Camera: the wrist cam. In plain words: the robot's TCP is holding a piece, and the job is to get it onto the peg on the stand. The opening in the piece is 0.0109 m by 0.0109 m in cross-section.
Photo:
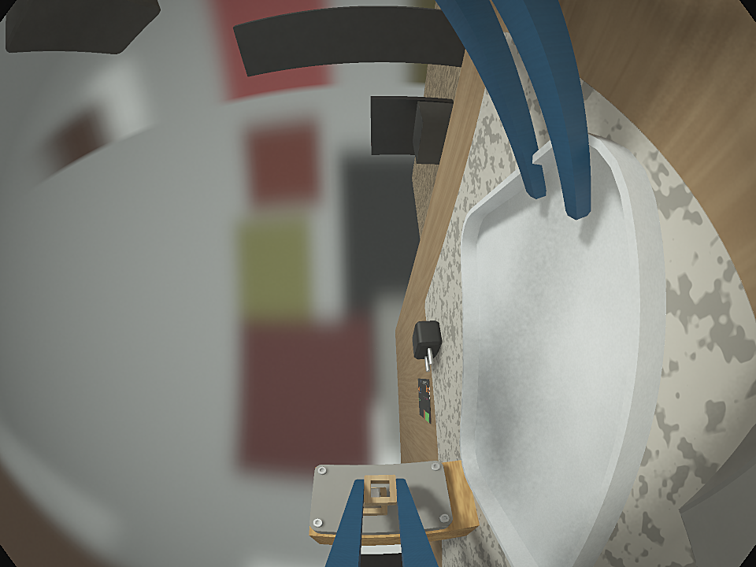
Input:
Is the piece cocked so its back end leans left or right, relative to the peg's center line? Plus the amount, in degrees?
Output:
0°

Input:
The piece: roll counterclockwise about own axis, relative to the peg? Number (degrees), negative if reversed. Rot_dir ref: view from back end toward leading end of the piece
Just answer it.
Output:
-1

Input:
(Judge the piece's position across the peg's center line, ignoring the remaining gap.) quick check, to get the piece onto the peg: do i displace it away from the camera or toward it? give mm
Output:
toward the camera, 1.7 mm
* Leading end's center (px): [380, 492]
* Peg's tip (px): [371, 495]
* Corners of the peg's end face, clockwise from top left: [364, 489], [378, 488], [378, 501], [364, 501]
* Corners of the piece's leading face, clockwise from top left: [364, 478], [395, 478], [396, 505], [364, 505]
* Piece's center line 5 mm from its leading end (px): [380, 489]
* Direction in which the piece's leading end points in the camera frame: [0.01, 0.88, 0.48]
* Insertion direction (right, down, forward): [0.02, 0.88, 0.48]
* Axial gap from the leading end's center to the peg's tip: 0.02 cm
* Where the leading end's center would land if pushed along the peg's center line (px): [380, 492]
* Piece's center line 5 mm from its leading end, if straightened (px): [380, 489]
